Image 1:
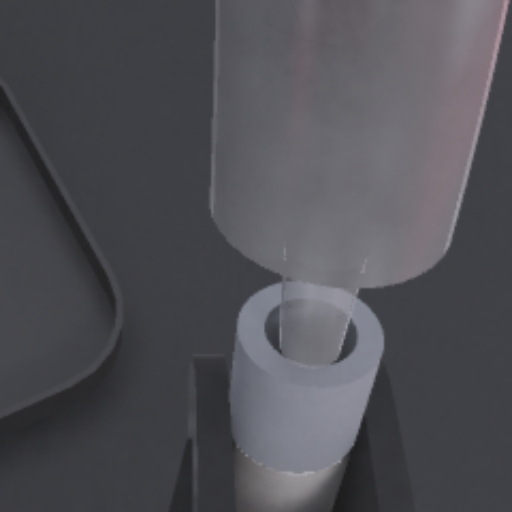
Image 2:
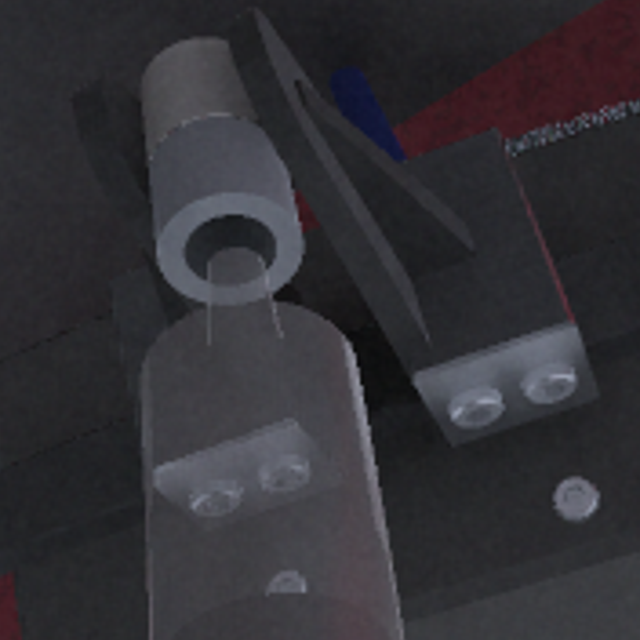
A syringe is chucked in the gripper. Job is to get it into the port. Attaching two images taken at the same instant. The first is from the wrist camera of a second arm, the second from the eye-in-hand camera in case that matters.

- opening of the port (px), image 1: (311, 330)
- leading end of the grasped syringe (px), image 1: (309, 345)
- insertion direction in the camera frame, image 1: [0.00, 0.69, 0.72]
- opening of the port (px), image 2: (230, 250)
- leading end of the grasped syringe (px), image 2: (235, 269)
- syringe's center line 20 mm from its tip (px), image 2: (257, 454)
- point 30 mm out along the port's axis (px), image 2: (274, 549)
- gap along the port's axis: 0.02 cm
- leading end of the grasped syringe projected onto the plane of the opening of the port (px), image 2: (235, 267)
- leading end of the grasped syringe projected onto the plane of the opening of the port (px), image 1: (309, 347)
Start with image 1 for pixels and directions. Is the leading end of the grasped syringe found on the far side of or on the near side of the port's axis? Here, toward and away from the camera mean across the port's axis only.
near side
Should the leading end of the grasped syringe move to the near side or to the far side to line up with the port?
far side
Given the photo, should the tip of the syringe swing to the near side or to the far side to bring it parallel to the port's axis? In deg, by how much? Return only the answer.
far side, 0.3°
